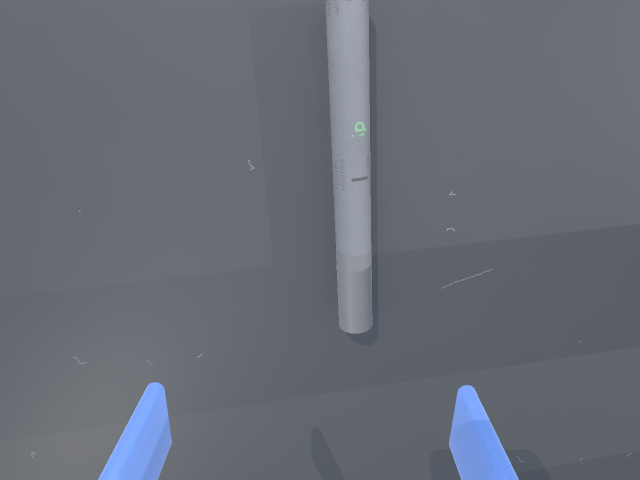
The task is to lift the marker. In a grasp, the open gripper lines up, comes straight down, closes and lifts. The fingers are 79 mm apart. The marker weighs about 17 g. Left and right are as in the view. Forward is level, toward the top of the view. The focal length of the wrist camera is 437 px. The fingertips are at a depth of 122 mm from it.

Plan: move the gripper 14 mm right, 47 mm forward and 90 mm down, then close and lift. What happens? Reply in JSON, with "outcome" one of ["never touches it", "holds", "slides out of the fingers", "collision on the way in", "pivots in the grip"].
{"outcome": "holds"}
